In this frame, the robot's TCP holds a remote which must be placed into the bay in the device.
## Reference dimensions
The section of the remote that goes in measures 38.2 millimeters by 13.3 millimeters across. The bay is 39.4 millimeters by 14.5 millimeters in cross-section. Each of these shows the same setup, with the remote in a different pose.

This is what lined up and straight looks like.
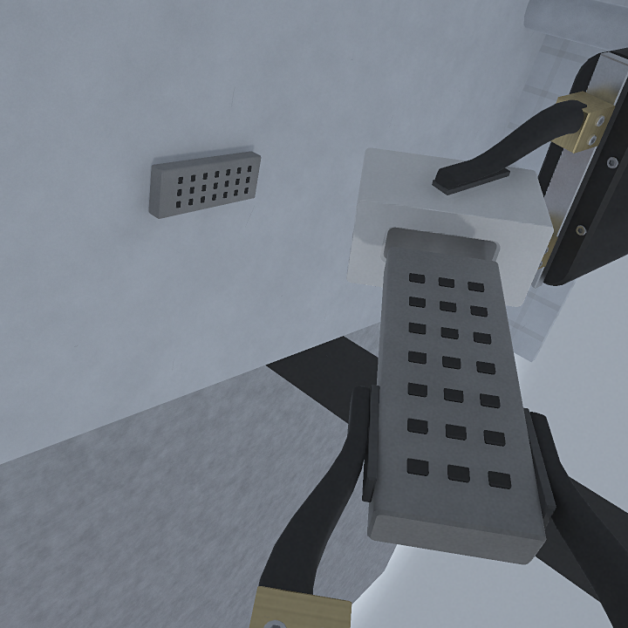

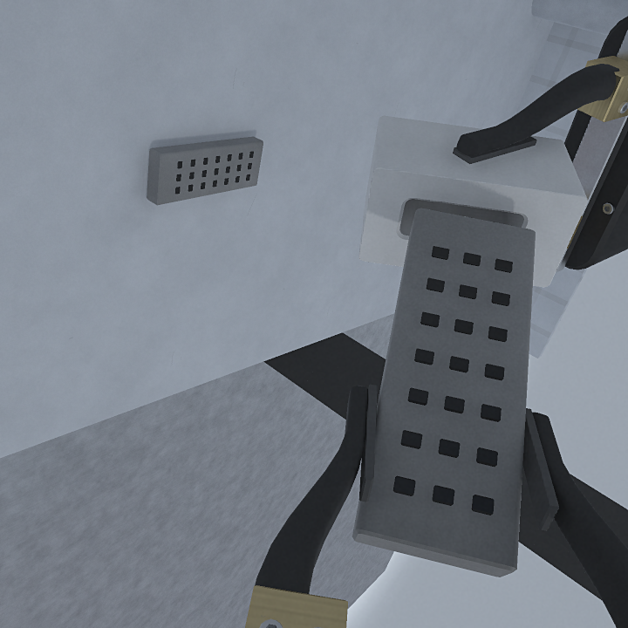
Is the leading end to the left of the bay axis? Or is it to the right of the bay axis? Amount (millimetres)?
right, 3 mm

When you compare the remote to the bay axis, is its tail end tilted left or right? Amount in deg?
left, 10°

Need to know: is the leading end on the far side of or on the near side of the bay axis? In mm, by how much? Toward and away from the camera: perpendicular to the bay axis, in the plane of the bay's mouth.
near side, 1 mm

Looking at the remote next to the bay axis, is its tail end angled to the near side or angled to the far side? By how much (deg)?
far side, 15°

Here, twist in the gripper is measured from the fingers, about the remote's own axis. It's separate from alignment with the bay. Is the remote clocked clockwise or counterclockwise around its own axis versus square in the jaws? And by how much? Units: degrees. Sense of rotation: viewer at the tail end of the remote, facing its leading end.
counterclockwise, 1°

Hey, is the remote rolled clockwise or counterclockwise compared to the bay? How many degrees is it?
0°

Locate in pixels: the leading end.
[471, 230]

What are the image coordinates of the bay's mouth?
[460, 226]

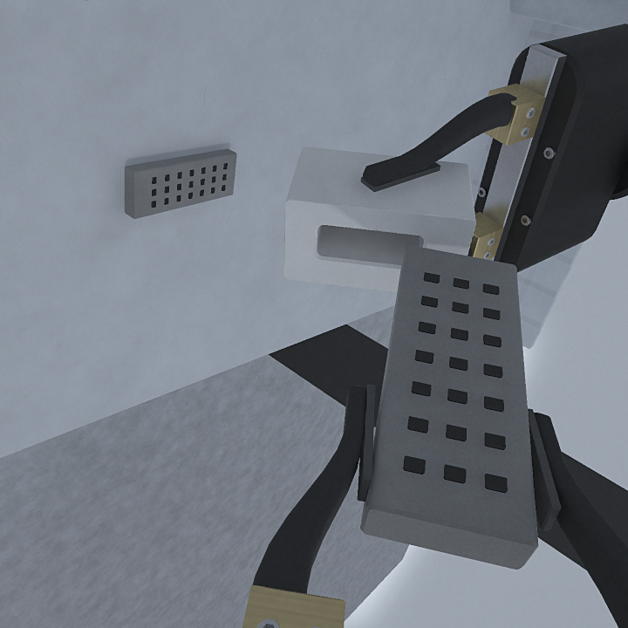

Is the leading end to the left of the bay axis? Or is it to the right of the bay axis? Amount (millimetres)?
right, 32 mm

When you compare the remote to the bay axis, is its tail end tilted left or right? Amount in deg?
left, 4°

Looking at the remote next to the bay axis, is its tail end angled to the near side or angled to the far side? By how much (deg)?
near side, 1°

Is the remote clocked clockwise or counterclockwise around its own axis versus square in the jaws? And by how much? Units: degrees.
0°

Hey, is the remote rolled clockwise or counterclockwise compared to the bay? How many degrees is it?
clockwise, 2°

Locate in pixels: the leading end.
[457, 268]

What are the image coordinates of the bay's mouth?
[368, 247]

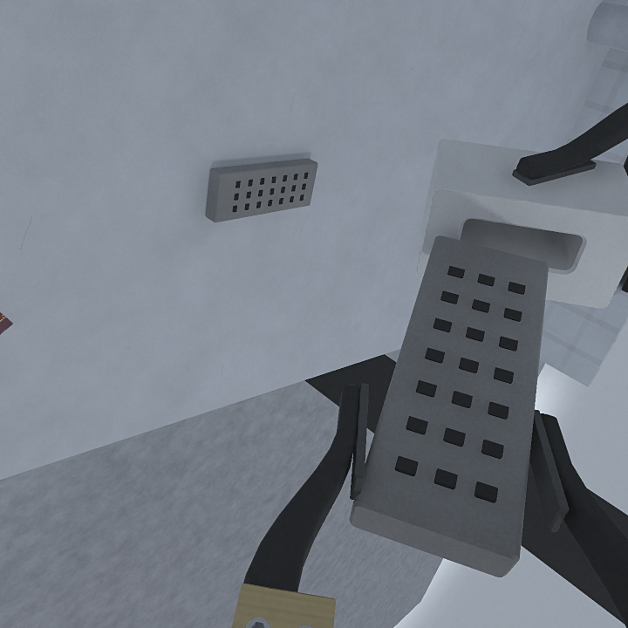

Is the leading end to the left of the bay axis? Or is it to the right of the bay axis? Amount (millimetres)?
left, 11 mm

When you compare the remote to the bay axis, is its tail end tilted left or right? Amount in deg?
left, 9°

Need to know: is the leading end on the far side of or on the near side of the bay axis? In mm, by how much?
far side, 2 mm

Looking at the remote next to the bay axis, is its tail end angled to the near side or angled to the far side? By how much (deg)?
far side, 5°

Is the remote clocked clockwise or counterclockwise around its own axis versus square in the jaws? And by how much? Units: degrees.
counterclockwise, 1°

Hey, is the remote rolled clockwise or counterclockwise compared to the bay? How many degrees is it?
clockwise, 2°

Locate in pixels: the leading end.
[487, 261]

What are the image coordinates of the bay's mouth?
[518, 246]

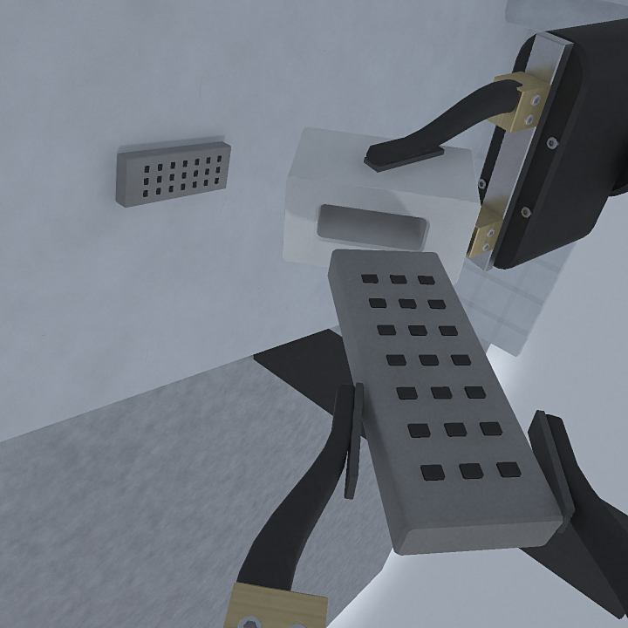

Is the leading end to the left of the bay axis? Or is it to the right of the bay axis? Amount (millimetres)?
right, 5 mm

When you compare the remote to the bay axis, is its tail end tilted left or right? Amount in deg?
right, 15°

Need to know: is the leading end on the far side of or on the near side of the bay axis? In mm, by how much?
far side, 5 mm

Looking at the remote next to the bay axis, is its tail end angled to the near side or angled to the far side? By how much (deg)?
far side, 1°

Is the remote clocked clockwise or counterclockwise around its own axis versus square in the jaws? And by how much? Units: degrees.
clockwise, 3°

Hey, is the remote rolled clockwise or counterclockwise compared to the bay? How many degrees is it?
clockwise, 3°

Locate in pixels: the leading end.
[382, 264]

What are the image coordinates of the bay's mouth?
[370, 229]

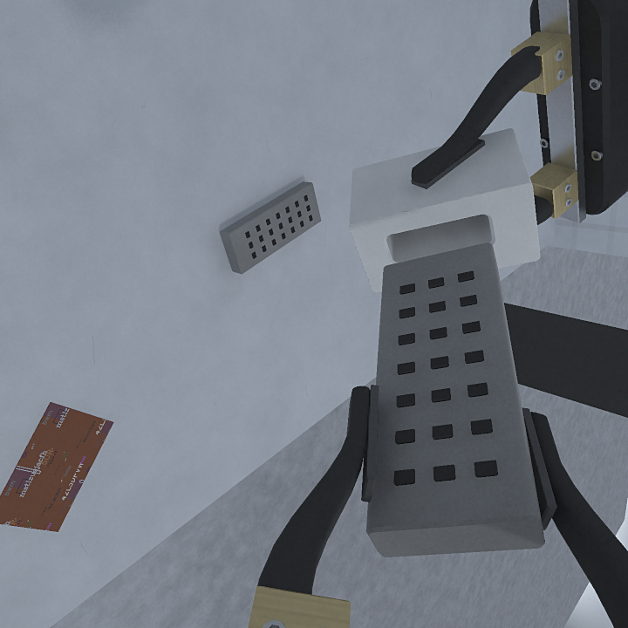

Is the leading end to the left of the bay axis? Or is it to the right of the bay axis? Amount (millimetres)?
left, 1 mm

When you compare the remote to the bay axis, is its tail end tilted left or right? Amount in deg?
left, 2°

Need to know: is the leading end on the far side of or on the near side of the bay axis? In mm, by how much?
near side, 7 mm

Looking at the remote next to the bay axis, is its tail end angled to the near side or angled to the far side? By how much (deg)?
near side, 4°

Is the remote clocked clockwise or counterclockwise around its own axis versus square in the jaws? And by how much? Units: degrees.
counterclockwise, 26°

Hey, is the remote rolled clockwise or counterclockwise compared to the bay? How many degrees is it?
counterclockwise, 2°

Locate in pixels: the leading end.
[439, 267]

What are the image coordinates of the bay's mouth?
[438, 241]
